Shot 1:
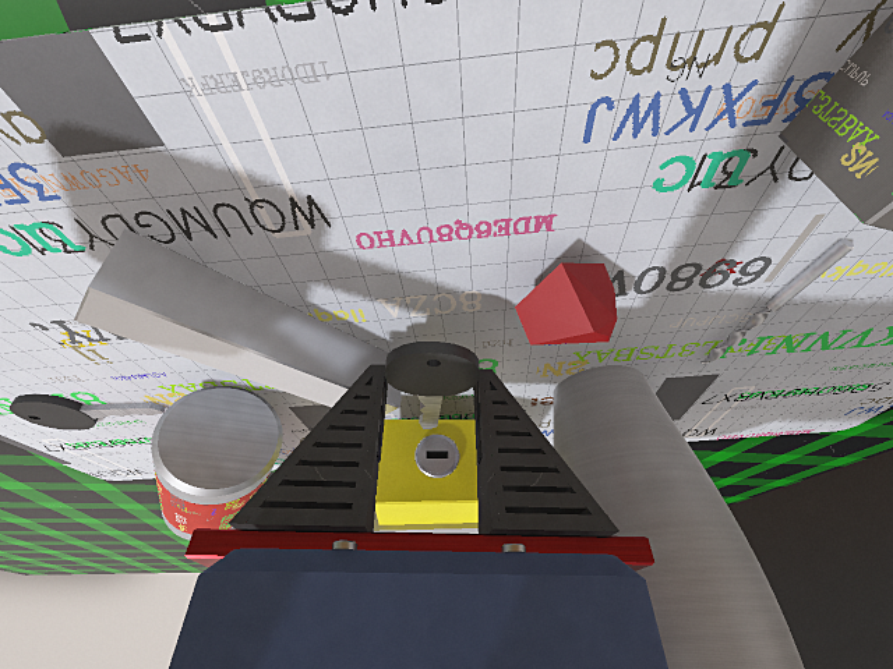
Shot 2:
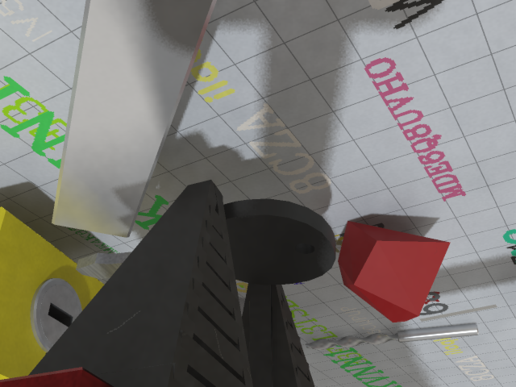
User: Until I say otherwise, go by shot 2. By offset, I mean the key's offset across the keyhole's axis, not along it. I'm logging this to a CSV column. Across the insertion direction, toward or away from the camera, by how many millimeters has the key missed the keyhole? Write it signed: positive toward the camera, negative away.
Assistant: -0.7

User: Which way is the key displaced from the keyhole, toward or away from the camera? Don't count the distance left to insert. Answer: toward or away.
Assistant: away

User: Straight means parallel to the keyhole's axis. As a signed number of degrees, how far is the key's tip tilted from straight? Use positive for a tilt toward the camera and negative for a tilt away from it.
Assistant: -2°

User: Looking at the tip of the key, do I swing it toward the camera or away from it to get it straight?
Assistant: Toward

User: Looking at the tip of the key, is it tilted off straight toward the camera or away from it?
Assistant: Away

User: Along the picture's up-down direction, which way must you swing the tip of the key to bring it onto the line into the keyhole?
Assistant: Downward

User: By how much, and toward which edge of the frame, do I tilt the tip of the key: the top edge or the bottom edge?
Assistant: 3° toward the bottom edge

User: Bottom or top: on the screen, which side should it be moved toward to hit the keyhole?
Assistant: bottom

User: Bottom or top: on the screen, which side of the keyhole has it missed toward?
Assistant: top

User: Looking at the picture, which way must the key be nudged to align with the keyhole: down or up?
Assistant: Down
